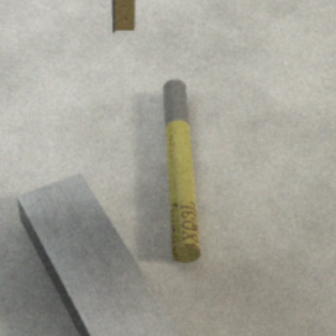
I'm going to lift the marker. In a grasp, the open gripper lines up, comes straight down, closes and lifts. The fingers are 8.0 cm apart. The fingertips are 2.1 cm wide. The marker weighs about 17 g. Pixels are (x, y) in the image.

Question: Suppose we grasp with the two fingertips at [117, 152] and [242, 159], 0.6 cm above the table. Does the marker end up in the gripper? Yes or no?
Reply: Yes
